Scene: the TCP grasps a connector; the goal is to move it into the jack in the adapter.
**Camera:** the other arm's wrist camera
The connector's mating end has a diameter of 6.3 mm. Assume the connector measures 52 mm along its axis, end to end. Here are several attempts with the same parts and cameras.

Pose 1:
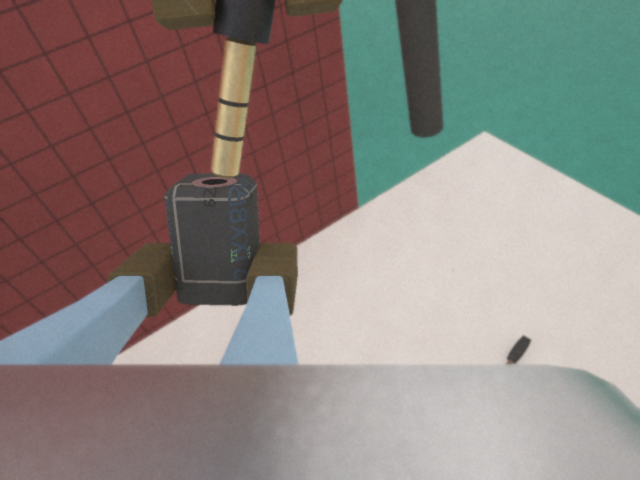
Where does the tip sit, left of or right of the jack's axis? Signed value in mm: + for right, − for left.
+2.4
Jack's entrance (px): (214, 181)
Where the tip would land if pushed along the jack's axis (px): (225, 190)
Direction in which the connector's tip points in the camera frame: [-0.20, 0.88, 0.42]

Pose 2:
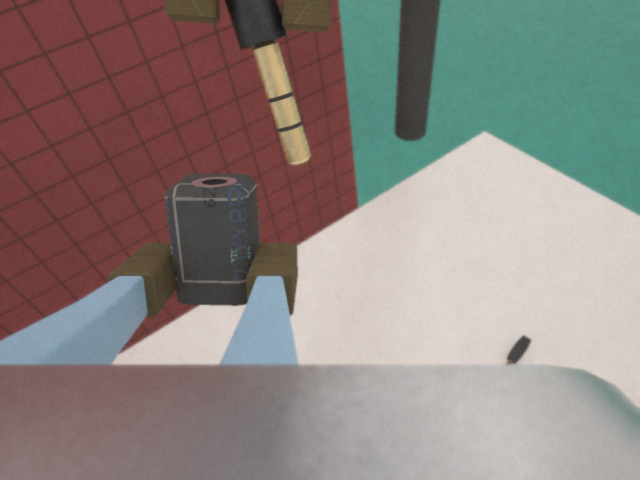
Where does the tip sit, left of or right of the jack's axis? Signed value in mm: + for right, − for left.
+22.2
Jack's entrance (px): (214, 181)
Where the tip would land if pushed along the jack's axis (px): (300, 176)
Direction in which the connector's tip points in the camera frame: [0.27, 0.89, 0.37]

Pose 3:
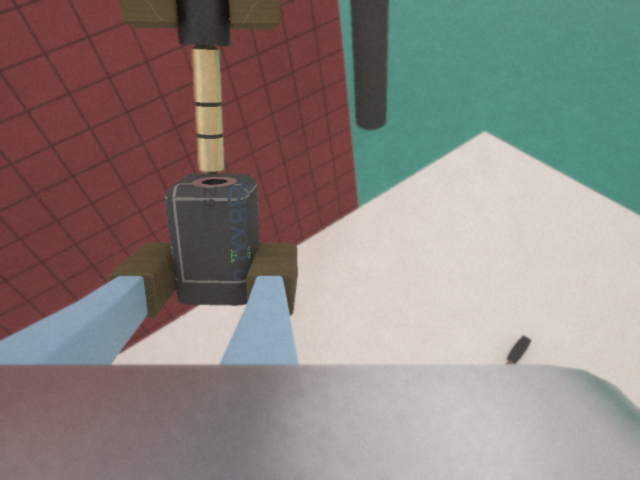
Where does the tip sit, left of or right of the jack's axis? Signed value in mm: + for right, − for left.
-0.5
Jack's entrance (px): (214, 181)
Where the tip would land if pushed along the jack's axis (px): (212, 180)
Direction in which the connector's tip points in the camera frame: [-0.04, 0.92, 0.38]

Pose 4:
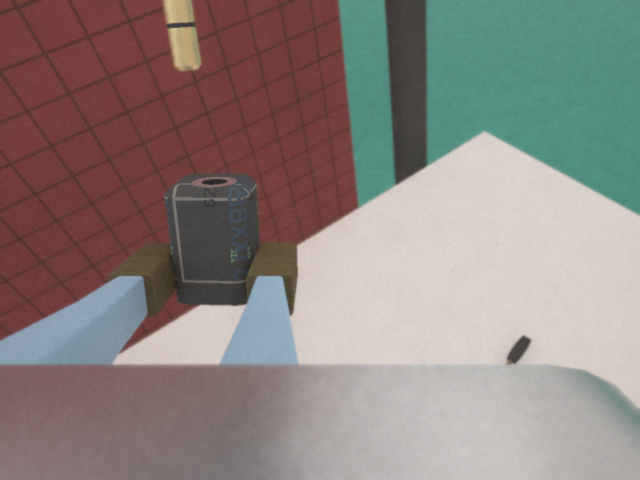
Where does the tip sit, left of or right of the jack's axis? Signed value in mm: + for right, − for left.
-3.8
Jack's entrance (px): (214, 181)
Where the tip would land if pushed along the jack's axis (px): (199, 180)
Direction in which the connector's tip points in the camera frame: [0.06, 0.91, 0.42]

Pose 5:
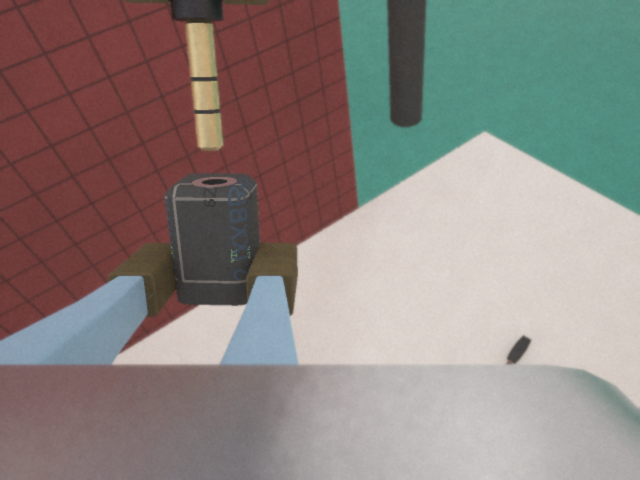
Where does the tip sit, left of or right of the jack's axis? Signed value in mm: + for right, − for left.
-0.3
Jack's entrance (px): (214, 181)
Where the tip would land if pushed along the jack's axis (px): (213, 178)
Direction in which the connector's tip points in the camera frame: [0.01, 0.94, 0.35]

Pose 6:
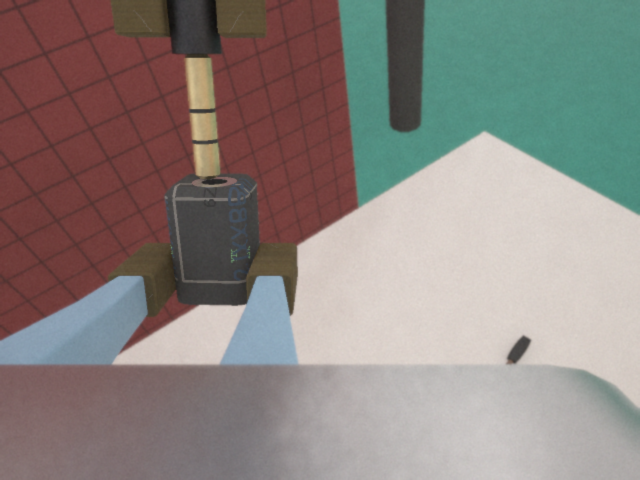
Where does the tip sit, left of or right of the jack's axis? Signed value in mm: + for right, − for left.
-1.5
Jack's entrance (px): (214, 181)
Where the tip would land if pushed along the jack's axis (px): (208, 178)
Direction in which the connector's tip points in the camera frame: [0.00, 0.94, 0.35]
